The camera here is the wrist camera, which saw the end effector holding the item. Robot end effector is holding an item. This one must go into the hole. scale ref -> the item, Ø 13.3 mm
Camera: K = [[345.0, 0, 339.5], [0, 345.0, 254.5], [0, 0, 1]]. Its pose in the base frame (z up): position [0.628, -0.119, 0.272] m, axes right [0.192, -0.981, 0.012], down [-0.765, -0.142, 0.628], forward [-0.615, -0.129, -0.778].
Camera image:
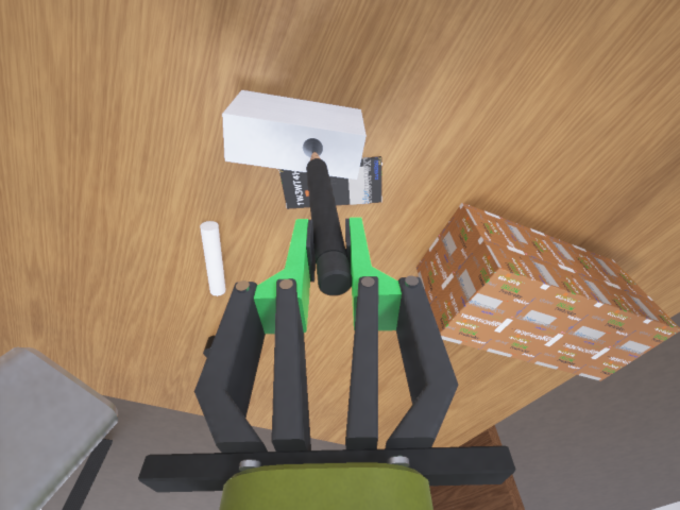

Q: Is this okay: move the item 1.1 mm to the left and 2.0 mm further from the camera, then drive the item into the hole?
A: Not yet. That move goes the wrong way. Swing the item's rear end 6° to the left and 2° further from the camera, pivoting on its leading end. Move the item 1.1 mm to the left and 2.0 mm nearer to the camera. Then push it straight in.

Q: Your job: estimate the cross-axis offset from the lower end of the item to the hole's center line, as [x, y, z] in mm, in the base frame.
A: [2.0, 1.2, 0.0]

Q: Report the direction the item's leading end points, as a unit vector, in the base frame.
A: [-0.04, 0.10, -0.99]

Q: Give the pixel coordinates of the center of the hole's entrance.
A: (312, 148)

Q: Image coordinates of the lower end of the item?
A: (314, 151)

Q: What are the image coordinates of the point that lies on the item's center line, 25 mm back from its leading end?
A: (316, 166)

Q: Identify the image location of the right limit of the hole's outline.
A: (323, 149)

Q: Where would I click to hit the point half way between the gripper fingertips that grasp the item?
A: (329, 237)

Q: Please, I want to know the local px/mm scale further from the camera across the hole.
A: 1.4

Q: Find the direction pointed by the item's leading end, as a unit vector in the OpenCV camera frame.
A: [-0.12, -0.61, 0.79]

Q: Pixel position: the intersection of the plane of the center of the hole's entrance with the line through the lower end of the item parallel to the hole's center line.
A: (314, 151)
